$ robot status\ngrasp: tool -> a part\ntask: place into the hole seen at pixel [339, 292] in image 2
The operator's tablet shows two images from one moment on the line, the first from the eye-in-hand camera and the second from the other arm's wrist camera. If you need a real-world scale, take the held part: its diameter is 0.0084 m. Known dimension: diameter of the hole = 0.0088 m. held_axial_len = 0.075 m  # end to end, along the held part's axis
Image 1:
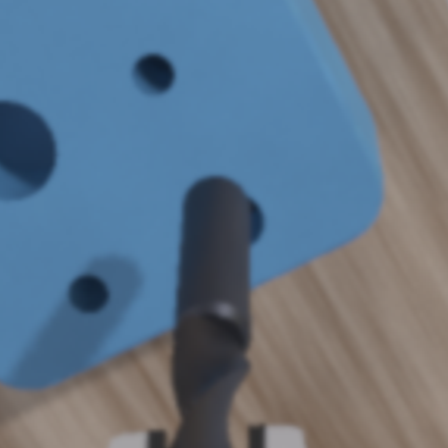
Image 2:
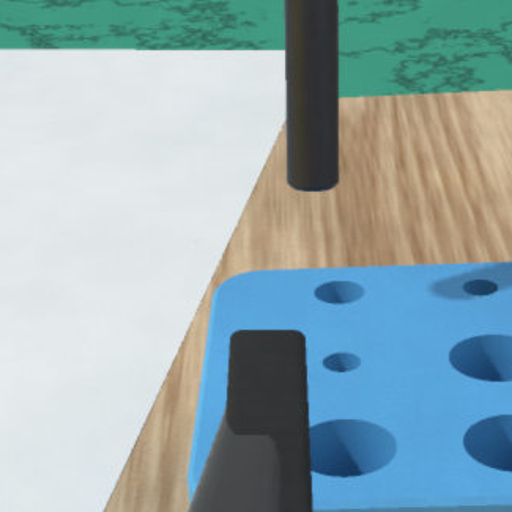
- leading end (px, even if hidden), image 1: (215, 202)
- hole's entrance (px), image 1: (234, 222)
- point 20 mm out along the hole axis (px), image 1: (226, 266)
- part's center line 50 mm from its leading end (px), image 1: (209, 429)
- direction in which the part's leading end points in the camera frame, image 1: [-0.01, -0.42, 0.91]
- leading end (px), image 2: (313, 186)
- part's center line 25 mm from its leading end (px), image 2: (311, 32)
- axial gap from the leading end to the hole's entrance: 23.9 mm
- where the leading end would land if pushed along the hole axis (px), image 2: (318, 317)
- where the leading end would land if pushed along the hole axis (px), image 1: (226, 156)

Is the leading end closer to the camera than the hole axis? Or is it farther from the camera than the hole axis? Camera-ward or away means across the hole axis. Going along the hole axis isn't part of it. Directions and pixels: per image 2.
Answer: closer

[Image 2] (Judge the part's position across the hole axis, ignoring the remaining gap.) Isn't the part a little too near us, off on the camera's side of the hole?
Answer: Yes

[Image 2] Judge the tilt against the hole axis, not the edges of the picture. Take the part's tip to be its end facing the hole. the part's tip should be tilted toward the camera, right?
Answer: no

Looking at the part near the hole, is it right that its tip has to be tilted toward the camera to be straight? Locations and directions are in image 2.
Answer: No

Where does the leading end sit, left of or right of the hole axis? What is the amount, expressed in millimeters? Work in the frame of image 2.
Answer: left, 3.7 mm

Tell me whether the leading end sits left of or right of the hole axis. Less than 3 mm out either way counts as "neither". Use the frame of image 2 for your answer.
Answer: left

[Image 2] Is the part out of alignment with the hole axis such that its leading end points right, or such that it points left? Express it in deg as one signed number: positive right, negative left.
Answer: -2

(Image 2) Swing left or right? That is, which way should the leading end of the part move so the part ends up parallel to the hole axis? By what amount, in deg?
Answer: right, 2°
